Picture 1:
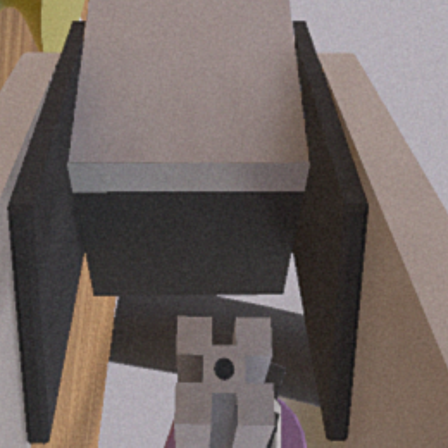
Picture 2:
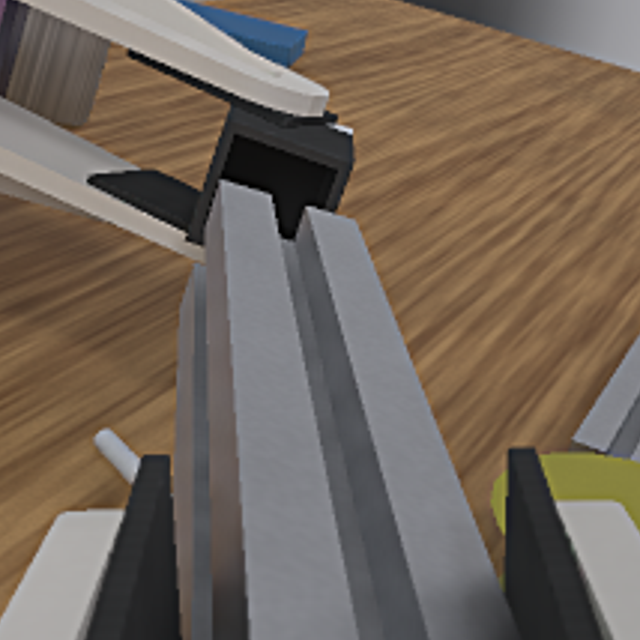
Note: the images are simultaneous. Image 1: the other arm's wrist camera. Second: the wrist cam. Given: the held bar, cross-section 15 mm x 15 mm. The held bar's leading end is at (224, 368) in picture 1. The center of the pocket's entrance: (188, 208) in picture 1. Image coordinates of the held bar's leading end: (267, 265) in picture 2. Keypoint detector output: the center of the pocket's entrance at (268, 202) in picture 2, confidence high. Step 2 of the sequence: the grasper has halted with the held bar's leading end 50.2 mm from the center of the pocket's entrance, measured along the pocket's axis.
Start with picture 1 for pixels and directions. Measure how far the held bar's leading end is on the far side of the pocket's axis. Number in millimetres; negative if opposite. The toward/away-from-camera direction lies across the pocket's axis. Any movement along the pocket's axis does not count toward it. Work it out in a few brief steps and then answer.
Picture 1: tip at (224, 368), pocket at (188, 208)
Picture 2: tip at (267, 265), pocket at (268, 202)
Let g be the gap along the axis, d the offset away from picture 1's camera, and s the offset to the right in picture 1
s ≈ 5.5 mm
In picture 1 it looks 23.5 mm out along the axis: 0.47 g - 0.88 d + 0.06 s = 23.5
In picture 2 it looks 0.9 mm across the axis (right is positive): 0.99 d + 0.1 s = 0.9
Solving: g = 50.0 mm, d = 0.4 mm
So: 0.4
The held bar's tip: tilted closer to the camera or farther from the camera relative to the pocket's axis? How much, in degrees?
Closer, 5 degrees
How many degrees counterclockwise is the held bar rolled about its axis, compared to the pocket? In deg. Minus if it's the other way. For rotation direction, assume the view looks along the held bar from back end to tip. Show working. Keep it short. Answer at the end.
Across its tip, its midline runs from (175, 368) to (272, 369)
Matched to the pocket, that would run from (175, 369) to (272, 368)
So it's rolled about 1° counterclockwise
So: 1
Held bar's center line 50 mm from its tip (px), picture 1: (216, 430)
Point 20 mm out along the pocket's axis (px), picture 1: (188, 285)
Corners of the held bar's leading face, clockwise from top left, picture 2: (220, 179), (355, 220), (311, 346), (179, 309)
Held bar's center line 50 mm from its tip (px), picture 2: (300, 476)
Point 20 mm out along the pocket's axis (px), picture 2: (262, 238)
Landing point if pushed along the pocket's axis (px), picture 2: (281, 166)
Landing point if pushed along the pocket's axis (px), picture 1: (239, 208)
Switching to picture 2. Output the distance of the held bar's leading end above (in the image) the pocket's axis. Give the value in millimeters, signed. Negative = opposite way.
5.2
